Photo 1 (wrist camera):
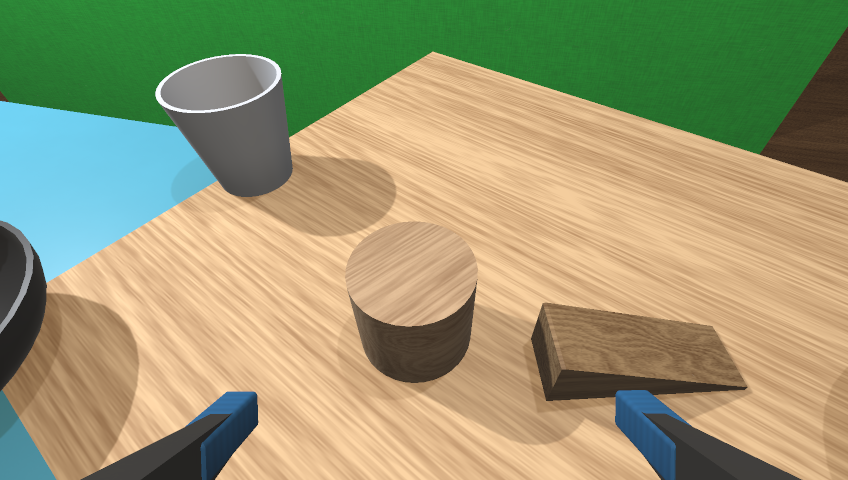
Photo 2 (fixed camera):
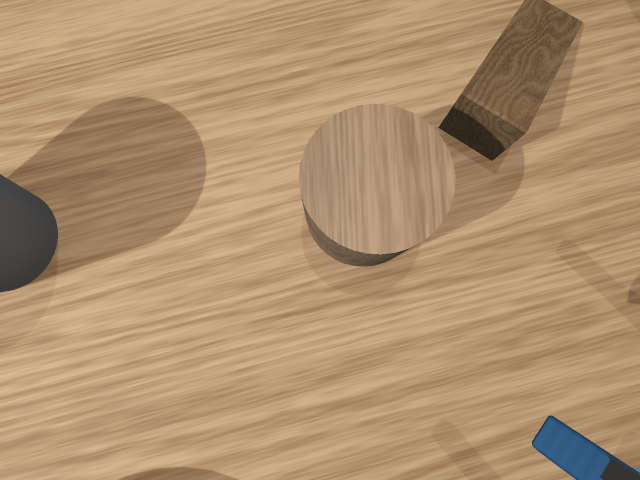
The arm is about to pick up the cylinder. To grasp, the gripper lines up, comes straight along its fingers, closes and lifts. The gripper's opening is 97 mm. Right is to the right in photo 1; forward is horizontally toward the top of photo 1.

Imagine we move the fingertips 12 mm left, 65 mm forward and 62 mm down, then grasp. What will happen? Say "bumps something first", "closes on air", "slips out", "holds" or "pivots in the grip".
holds

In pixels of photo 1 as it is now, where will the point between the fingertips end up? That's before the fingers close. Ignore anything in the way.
(408, 321)

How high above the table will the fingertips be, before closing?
31 mm

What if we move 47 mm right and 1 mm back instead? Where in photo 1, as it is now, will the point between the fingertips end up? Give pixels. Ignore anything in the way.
(609, 410)

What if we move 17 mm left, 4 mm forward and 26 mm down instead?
(383, 427)

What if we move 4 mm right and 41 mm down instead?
(445, 452)

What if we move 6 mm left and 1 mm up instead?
(411, 407)
